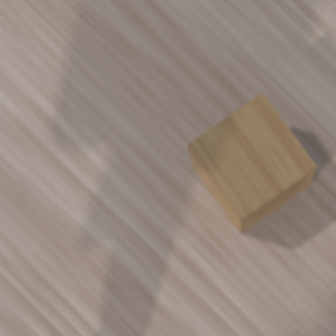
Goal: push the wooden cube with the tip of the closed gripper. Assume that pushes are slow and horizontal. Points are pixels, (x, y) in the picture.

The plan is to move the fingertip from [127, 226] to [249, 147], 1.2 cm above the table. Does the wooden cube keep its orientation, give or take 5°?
No.
